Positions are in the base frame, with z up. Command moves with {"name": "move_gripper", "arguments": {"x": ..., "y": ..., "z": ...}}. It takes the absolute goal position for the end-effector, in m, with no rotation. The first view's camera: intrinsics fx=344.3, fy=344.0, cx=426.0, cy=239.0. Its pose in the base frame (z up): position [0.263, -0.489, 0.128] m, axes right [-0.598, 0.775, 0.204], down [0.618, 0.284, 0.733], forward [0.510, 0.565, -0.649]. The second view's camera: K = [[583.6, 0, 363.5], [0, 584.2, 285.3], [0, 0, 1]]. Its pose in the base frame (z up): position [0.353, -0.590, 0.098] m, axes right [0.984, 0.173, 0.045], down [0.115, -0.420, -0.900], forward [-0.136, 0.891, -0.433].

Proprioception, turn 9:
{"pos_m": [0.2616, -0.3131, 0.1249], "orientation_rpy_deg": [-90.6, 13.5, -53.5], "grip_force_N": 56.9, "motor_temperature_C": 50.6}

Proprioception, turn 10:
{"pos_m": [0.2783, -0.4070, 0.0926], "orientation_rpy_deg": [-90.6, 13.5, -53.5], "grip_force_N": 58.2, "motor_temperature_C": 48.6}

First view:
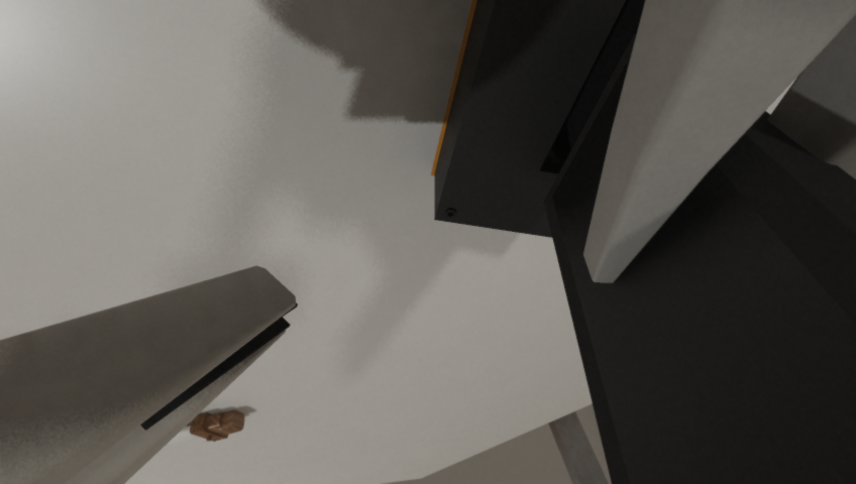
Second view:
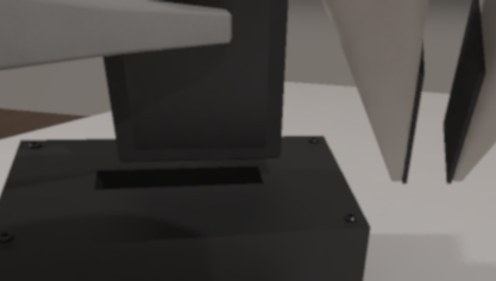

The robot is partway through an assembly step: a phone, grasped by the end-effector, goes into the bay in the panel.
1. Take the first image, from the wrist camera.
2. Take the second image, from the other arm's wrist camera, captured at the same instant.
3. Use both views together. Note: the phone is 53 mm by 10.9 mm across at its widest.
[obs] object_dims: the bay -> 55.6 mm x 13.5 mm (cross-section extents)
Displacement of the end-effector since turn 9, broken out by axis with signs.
[0.0167, -0.0939, -0.0323]
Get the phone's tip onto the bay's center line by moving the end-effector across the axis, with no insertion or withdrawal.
{"name": "move_gripper", "arguments": {"x": 0.2719, "y": -0.4109, "z": 0.0925}}
